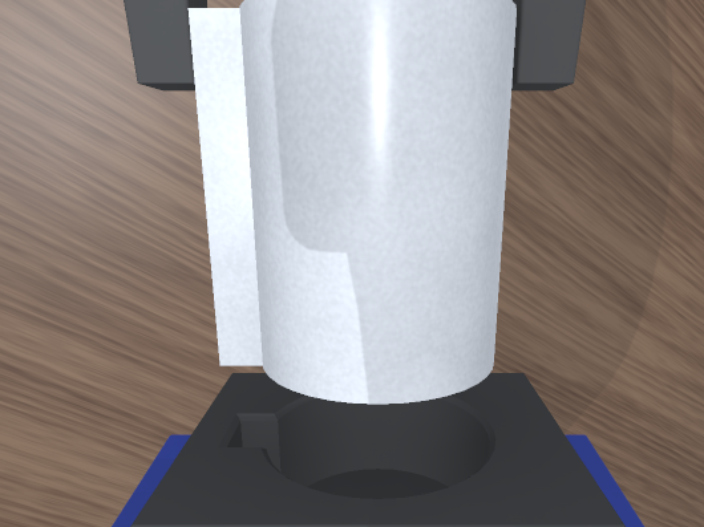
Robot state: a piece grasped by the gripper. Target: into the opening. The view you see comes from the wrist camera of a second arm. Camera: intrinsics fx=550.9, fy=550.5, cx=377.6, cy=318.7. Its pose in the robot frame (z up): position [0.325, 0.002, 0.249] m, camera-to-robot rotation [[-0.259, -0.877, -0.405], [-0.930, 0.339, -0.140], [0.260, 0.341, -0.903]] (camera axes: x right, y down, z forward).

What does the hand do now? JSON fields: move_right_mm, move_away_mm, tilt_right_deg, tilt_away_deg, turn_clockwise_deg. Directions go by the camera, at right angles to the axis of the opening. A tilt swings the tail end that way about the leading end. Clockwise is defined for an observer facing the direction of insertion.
{"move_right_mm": 0.0, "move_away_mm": 0.0, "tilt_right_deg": 0, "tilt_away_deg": 0, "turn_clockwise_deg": 0}

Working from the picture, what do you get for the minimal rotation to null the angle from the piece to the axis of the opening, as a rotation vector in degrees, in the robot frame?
[0, 0, 0]

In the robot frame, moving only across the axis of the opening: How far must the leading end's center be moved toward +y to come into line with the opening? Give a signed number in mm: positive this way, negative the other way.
0.0

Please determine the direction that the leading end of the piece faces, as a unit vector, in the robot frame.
[-0.96, 0.28, 0.07]
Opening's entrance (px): (378, 429)
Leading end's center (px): (378, 354)
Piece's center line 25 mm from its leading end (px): (378, 213)
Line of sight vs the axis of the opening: 62°
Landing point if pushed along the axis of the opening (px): (378, 429)
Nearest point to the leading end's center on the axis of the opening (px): (378, 354)
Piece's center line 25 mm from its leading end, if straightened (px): (378, 213)
